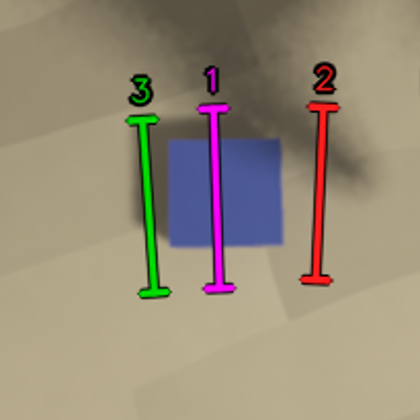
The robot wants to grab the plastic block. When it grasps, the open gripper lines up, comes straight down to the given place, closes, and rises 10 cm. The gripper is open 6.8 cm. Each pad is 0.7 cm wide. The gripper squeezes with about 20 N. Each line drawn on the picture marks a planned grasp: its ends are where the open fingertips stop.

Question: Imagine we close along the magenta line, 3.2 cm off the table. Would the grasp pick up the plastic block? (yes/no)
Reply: yes
